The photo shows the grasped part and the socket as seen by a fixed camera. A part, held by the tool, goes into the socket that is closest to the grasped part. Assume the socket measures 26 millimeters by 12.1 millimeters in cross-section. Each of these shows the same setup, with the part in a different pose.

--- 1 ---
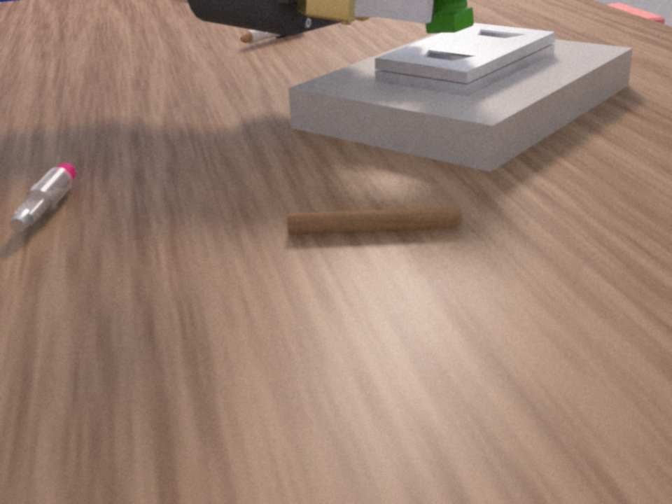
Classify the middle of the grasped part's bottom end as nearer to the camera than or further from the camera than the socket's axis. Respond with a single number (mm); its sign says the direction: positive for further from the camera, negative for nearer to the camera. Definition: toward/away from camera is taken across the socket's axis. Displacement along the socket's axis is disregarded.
0.0
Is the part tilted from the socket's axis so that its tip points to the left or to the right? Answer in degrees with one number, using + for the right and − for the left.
6
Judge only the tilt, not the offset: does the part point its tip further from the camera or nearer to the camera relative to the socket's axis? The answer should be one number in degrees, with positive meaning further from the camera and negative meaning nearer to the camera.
2
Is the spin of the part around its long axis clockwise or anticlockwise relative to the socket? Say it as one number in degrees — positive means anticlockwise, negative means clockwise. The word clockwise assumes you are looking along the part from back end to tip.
9
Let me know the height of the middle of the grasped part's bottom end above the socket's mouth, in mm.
12.6

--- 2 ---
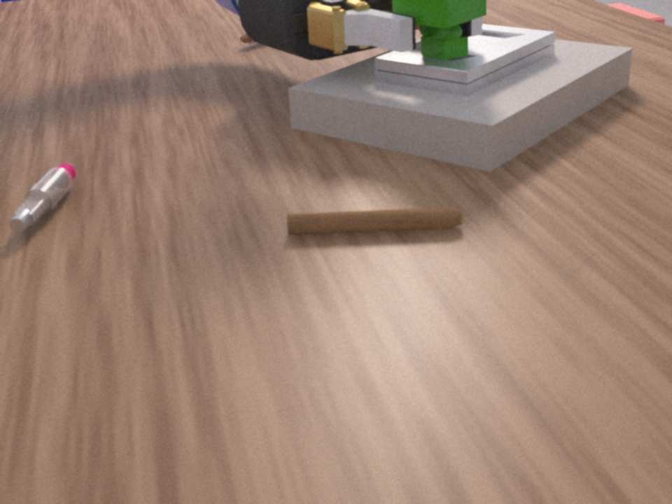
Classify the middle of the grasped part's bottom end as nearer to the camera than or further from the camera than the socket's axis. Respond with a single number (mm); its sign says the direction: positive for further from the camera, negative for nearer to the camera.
-1.2
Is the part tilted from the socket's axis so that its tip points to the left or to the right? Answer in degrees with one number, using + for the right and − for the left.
2
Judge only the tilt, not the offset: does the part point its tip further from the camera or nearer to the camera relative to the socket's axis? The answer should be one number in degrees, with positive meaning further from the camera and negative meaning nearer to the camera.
1
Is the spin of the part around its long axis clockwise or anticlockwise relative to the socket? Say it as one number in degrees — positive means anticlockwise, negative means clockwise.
-9
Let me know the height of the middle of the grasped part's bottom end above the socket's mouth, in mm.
0.5

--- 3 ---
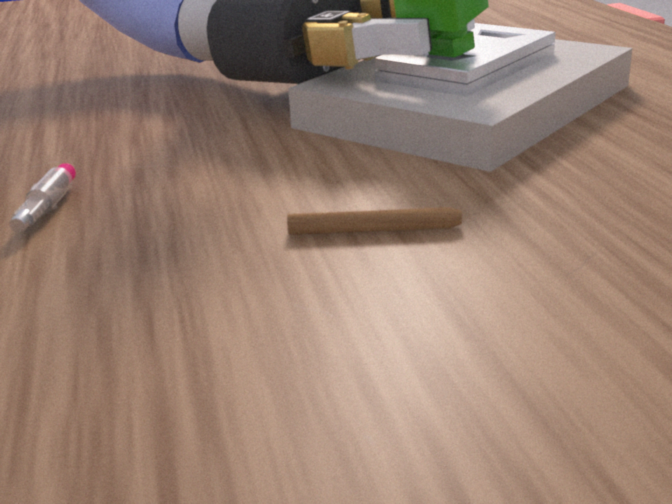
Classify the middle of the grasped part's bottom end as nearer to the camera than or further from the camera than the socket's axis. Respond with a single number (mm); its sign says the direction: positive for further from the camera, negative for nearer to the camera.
2.5
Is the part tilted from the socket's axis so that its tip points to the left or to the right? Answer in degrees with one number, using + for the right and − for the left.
7
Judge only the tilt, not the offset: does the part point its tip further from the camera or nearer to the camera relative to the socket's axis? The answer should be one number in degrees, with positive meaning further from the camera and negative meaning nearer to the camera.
10
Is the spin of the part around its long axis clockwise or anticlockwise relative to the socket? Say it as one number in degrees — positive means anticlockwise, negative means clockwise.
0
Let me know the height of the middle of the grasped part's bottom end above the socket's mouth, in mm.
1.5

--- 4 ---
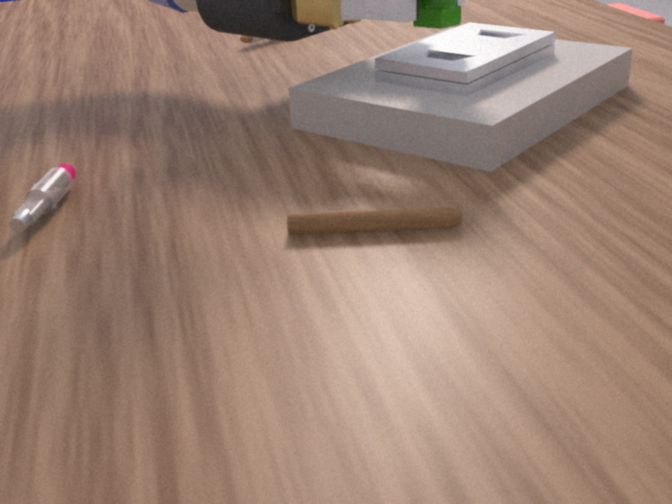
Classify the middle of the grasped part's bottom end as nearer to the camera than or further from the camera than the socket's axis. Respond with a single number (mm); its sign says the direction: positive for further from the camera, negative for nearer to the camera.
4.3
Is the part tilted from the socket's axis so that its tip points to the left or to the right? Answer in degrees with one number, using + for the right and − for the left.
0
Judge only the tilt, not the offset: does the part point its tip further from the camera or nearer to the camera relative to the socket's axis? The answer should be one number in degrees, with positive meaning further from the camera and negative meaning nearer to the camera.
0
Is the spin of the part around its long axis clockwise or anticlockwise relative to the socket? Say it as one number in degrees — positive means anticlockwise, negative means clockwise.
7
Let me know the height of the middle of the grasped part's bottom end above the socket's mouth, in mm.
14.1

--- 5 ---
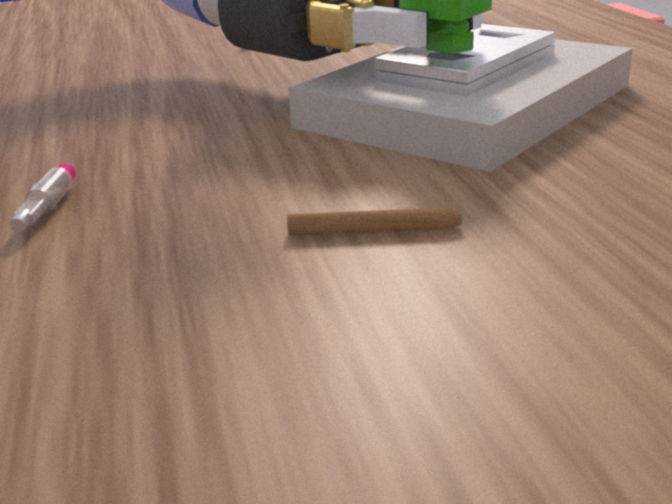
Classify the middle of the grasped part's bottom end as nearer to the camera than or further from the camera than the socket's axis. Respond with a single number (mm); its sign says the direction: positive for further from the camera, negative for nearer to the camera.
0.0
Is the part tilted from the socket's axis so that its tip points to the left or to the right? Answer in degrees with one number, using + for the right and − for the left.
0
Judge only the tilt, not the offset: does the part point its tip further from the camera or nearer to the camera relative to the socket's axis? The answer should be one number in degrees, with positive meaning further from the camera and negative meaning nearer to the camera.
0
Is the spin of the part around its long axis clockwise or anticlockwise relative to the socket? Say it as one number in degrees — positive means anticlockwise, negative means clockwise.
0
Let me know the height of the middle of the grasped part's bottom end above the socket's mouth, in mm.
2.8

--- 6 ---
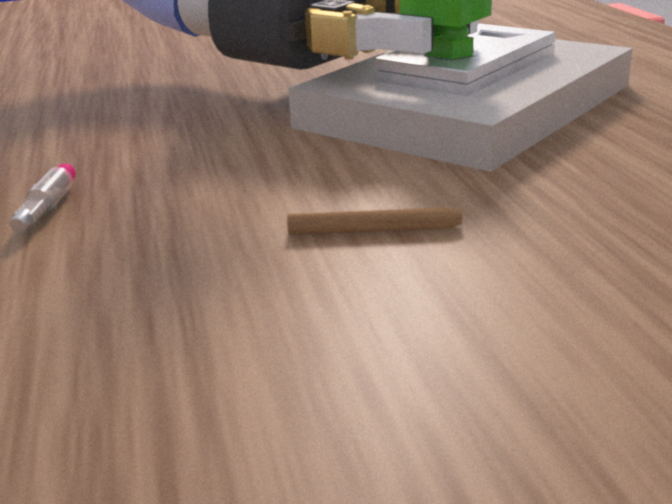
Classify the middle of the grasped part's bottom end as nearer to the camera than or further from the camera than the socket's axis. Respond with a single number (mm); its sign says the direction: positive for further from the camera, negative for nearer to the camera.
0.0
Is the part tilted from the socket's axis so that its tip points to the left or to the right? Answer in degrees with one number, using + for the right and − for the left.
0
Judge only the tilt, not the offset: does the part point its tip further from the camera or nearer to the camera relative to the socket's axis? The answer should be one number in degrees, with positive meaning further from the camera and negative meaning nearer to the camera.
0
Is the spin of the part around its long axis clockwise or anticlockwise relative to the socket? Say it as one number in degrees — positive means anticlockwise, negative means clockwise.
0
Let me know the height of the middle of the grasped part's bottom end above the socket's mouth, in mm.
0.1

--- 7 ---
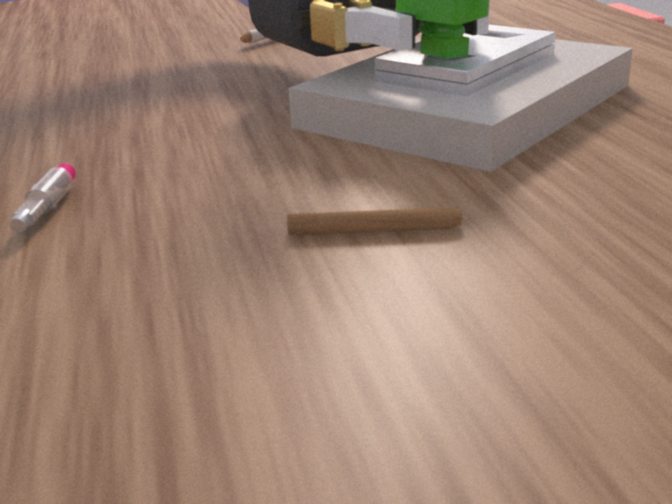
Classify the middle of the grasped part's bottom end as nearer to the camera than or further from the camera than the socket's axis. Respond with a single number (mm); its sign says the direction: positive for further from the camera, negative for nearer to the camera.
-4.6
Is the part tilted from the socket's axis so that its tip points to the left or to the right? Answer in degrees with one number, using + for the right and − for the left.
-3
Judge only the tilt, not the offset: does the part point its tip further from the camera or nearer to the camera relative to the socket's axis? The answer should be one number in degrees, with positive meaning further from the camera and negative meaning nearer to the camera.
-1
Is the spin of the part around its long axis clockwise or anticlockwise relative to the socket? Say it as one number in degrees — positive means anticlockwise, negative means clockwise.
0
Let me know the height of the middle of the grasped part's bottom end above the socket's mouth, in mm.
1.8
